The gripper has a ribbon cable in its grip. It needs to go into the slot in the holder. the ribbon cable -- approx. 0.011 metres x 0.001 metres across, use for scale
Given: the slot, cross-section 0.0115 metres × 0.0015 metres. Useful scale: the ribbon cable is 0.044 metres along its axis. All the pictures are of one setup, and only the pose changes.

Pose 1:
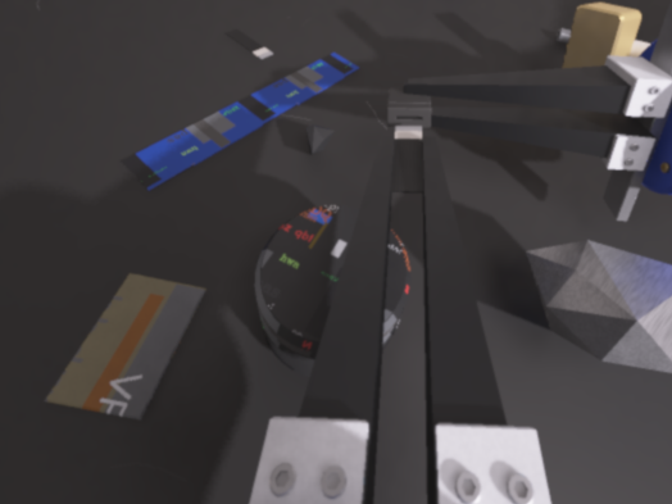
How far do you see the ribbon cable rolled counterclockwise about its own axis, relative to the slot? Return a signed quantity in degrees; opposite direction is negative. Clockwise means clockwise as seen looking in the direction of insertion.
0.0

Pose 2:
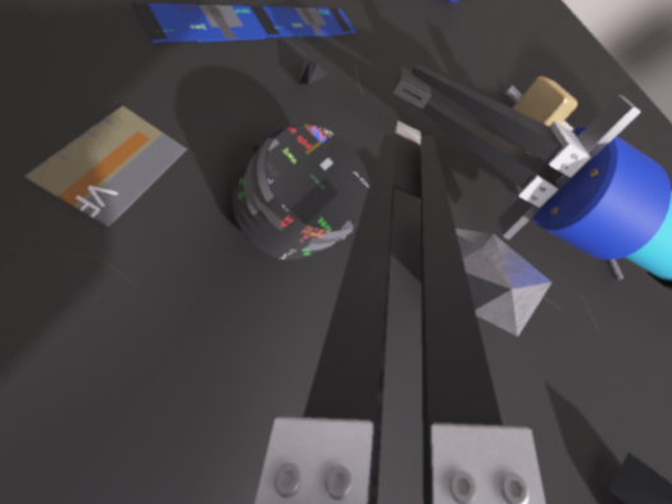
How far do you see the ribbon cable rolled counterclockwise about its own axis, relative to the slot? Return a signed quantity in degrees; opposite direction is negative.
2.0
